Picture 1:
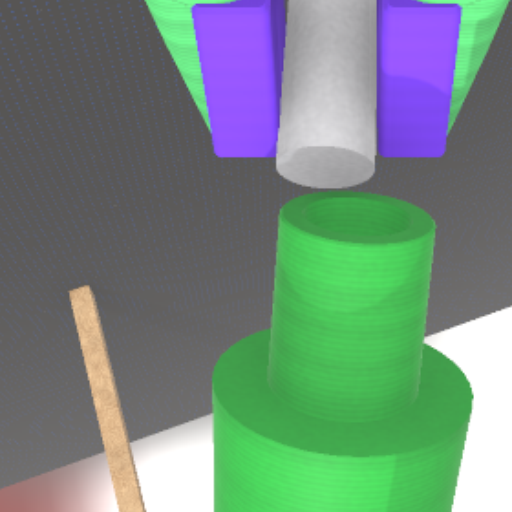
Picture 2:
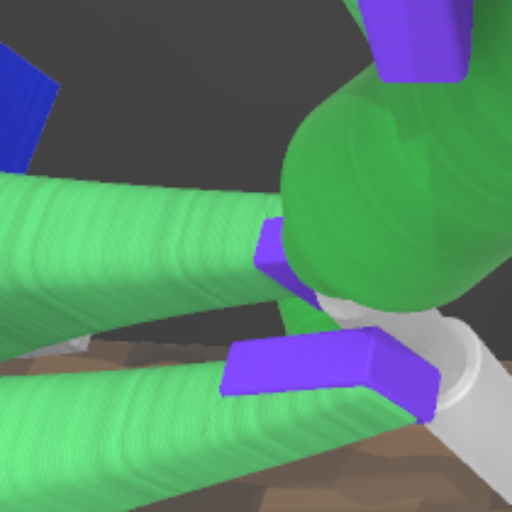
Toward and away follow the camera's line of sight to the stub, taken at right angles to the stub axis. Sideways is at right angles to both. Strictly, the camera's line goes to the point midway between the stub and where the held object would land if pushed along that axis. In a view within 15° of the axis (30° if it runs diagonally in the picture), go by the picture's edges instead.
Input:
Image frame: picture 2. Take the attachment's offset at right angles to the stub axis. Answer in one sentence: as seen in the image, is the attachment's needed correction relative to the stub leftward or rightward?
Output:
Its needed correction is leftward.
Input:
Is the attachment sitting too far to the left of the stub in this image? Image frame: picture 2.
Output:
No
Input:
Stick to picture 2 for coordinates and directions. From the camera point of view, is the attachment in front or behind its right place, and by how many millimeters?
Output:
Behind, 2.7 mm
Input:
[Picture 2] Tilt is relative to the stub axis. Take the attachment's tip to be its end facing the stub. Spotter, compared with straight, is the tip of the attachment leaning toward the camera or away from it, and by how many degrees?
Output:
Away from the camera, 36°
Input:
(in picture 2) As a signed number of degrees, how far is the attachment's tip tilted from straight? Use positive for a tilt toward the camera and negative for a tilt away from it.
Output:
-36°
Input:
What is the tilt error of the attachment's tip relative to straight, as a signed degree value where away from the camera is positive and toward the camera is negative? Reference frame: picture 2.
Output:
+36°
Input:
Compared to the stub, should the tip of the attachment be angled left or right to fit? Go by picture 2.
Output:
Right.
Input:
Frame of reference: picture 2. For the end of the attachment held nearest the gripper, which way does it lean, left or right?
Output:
right
